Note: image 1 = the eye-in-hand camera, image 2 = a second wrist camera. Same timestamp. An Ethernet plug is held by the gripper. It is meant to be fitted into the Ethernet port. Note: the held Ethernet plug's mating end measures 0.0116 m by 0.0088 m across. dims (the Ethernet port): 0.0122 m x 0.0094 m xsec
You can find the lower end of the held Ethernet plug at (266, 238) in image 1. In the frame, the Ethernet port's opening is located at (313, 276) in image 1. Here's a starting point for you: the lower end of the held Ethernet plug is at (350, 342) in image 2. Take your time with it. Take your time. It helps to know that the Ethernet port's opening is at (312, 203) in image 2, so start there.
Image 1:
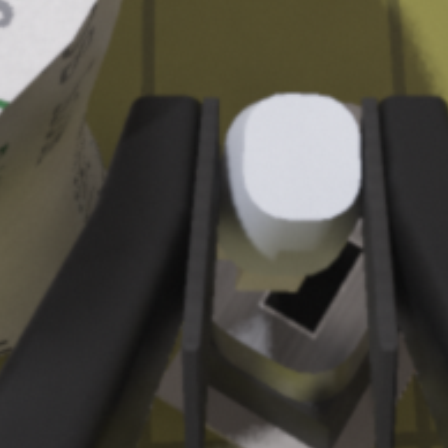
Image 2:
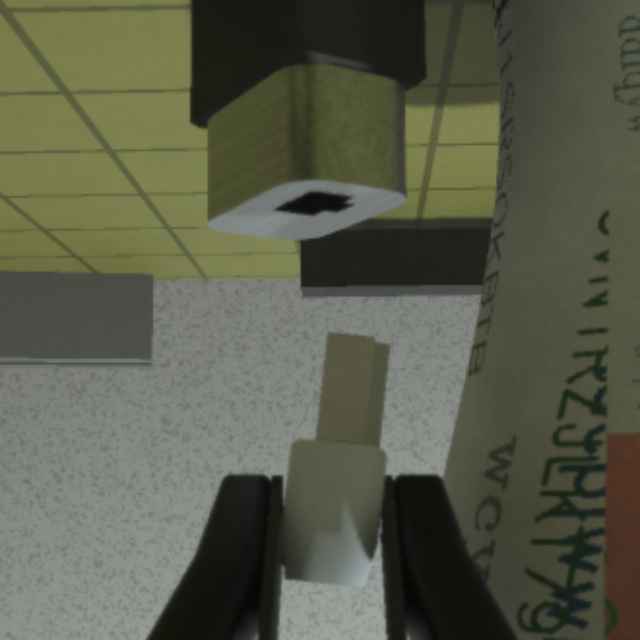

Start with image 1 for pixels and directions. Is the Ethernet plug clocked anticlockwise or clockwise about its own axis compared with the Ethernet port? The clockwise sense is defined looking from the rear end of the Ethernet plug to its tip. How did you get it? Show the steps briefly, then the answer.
Across its tip, its midline runs from (226, 237) to (306, 239)
Matched to the Ethernet port, that would run from (232, 217) to (300, 259)
So it's rolled about 31° anticlockwise
So: Anticlockwise
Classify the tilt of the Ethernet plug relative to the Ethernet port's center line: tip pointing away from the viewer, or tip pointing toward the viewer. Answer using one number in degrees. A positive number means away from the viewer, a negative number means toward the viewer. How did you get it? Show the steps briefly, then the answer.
Tip at (266, 238)
30 mm back along its center line: (297, 166)
If it were straight, that would be at (258, 143)
The difference has a component of 23.5 px toward the viewer
At about 10.1 px/mm, that's 23.5 / 10.1 = 2.3 mm
Its rear end leans asin(2.3 / 30) = 4° that way, so its tip points away from the viewer
So: 4
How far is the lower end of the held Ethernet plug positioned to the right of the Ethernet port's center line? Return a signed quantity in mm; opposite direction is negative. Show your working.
Tip at (266, 238), Ethernet port at (313, 276)
Gap along the axis ≈ 20.7 mm
Pushed straight in, it lands at (270, 289)
Its miss has a component of 43.8 px to the left
Scale that way ≈ 8.18 px/mm
Offset = 43.8 / 8.18 = 5.4 mm
So: -5.4
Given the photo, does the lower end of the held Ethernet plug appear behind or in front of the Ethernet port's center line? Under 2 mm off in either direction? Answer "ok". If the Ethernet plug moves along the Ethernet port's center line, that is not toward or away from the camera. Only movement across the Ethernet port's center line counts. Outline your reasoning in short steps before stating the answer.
Image 1: tip at (266, 238), Ethernet port at (313, 276)
Image 2: tip at (350, 342), Ethernet port at (312, 203)
Let g be the gap along the axis, d the offset away from image 1's camera, and s the offset to the right in image 1
s ≈ -5.3 mm
In image 1 it looks 4.1 mm out along the axis: 0.27 g + 0.96 d + 0.05 s = 4.1
In image 2 it looks 19.6 mm out along the axis: 0.97 g + 0.26 d + 0.01 s = 19.6
Solving: g = 20.6 mm, d = -1.2 mm
So: ok
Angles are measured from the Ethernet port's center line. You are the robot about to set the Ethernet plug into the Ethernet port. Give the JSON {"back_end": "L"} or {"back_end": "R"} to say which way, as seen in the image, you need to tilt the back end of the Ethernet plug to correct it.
{"back_end": "L"}
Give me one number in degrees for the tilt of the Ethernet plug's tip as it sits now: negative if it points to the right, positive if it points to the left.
+7°
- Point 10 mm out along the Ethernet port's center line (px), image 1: (314, 252)
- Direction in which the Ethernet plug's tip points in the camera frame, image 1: [-0.12, 0.41, 0.90]
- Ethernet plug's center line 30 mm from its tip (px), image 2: (327, 556)
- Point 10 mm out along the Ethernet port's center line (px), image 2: (313, 270)
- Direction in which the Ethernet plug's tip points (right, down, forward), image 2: [0.11, -0.97, 0.20]
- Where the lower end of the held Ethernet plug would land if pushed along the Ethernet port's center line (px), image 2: (348, 200)
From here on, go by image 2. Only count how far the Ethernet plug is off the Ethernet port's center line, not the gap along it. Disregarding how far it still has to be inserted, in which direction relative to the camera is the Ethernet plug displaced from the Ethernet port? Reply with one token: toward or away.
toward
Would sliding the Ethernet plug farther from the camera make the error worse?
No
